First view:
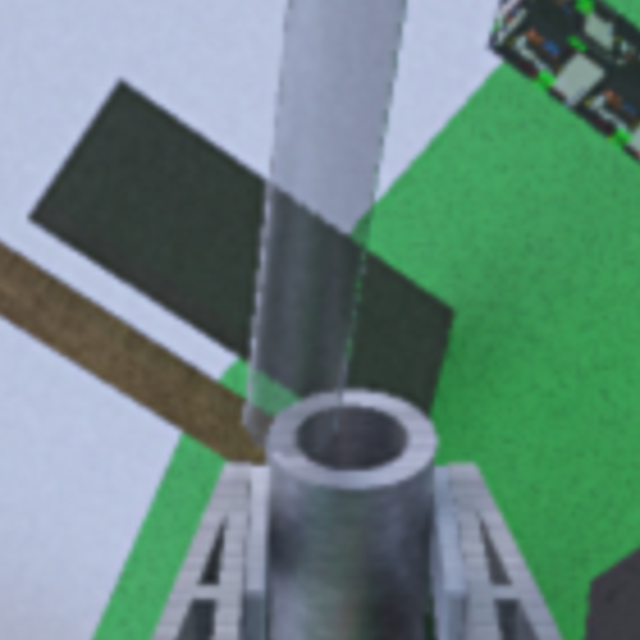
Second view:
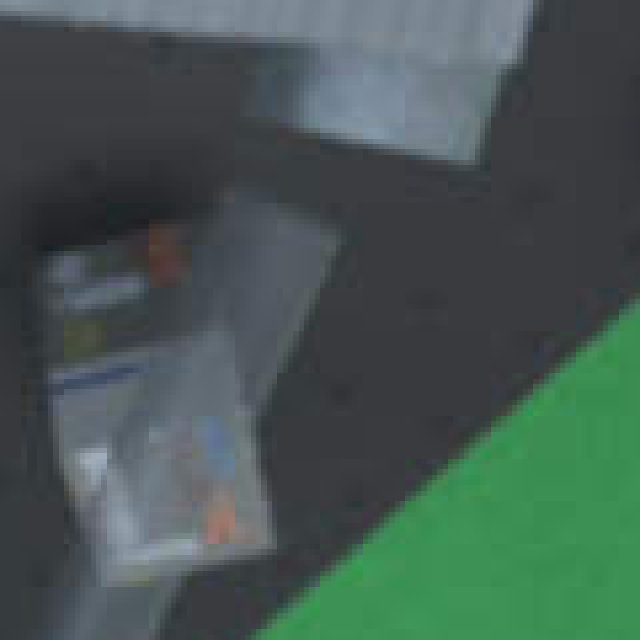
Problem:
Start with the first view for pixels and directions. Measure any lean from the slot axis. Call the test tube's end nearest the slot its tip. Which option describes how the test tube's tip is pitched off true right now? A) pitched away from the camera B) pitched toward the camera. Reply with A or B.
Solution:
A

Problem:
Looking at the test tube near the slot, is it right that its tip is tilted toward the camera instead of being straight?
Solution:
No

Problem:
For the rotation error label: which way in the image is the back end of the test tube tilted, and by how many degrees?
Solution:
Right, 6°

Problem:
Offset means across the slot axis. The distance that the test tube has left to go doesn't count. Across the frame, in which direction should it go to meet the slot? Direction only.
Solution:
right

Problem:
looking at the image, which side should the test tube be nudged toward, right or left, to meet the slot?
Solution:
right

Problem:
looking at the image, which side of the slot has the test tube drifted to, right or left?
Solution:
left

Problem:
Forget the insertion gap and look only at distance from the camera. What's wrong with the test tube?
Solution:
Too close to the camera.

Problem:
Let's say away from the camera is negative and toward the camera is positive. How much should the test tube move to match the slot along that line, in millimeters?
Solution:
-7 mm

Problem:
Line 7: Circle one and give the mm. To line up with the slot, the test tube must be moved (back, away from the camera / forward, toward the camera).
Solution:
Back, away from the camera, 7 mm
